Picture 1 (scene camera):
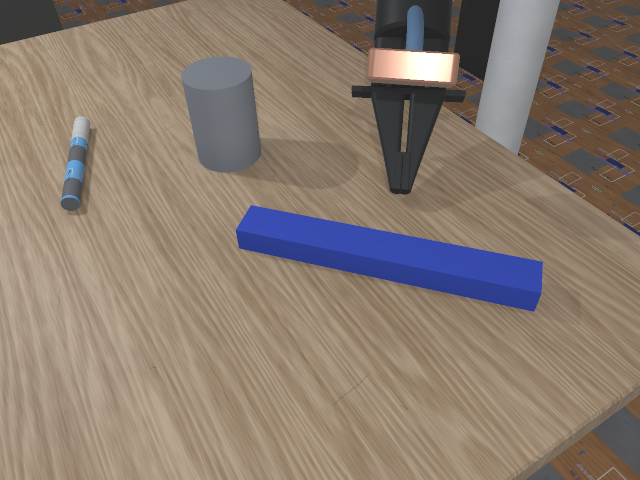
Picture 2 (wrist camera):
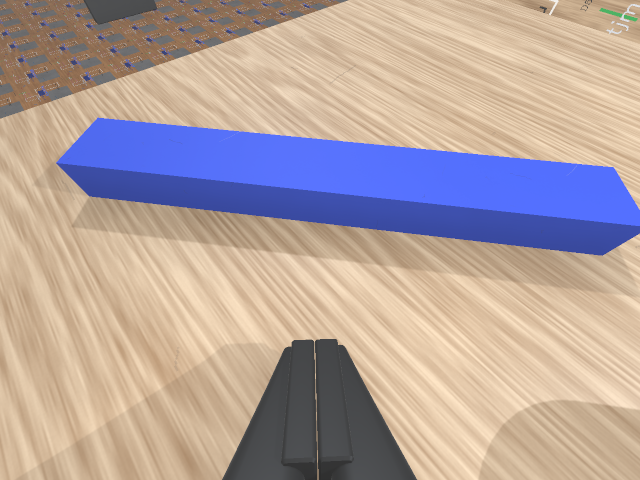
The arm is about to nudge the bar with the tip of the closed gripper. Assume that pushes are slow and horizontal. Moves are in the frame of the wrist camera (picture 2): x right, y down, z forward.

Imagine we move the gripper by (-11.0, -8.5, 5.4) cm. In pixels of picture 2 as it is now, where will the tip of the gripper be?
(95, 146)

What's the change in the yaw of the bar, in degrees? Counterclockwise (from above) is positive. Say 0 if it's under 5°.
-9

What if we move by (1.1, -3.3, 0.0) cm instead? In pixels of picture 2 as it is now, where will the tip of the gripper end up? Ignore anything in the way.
(350, 256)

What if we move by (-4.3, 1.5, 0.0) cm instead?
(176, 413)

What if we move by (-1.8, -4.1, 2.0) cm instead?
(268, 234)

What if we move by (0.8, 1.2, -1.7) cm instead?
(347, 440)
